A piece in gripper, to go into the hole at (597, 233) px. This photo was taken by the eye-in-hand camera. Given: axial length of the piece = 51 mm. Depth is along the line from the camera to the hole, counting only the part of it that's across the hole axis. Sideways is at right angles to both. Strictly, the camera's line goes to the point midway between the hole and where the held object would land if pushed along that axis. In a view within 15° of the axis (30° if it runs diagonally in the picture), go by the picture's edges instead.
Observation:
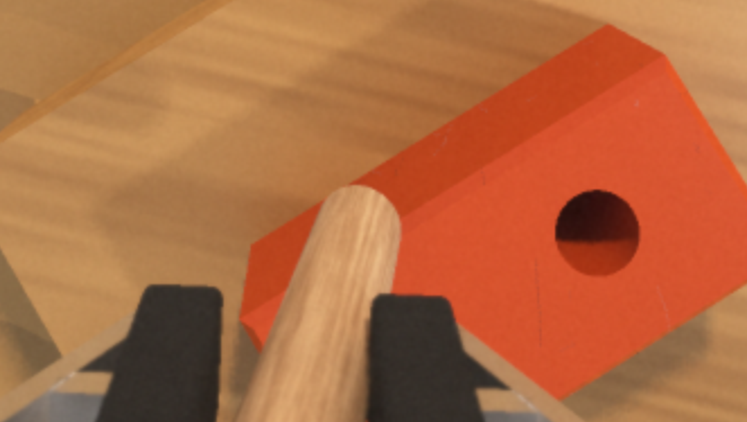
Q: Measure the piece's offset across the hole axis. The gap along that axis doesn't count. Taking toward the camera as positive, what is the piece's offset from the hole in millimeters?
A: 14 mm
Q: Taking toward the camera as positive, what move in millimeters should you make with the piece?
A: -14 mm
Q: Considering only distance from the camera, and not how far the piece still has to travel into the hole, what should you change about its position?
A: Move it farther from the camera
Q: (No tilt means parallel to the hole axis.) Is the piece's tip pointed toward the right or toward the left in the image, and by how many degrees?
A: Toward the right, 10°
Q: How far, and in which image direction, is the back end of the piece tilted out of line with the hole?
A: 10° to the left
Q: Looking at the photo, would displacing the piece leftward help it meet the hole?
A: No
